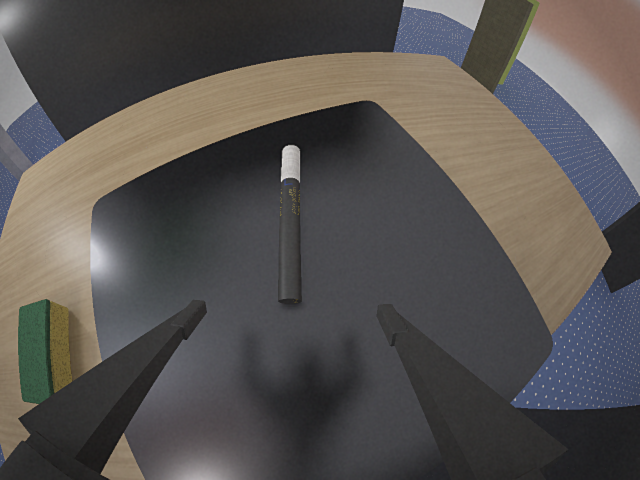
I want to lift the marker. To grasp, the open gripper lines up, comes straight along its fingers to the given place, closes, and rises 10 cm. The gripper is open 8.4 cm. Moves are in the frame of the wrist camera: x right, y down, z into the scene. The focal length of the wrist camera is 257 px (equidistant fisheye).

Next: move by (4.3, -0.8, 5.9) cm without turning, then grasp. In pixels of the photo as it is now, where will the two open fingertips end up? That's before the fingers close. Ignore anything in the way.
(300, 277) and (416, 276)

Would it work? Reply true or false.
false
